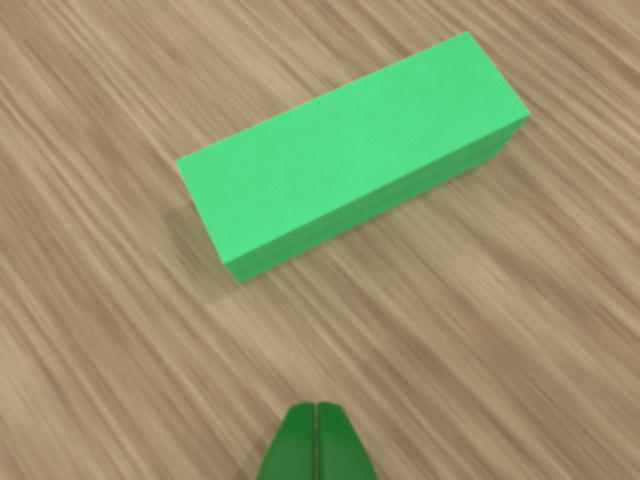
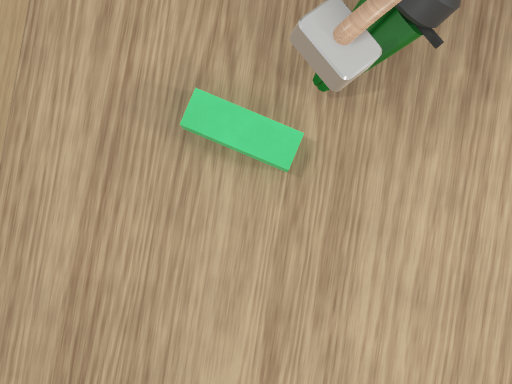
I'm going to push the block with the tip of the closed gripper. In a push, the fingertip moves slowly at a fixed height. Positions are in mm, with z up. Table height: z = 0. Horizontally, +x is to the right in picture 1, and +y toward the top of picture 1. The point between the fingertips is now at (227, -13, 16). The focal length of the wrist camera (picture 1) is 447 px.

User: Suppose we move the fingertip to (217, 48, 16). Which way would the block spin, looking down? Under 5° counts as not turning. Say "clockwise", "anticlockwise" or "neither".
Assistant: clockwise
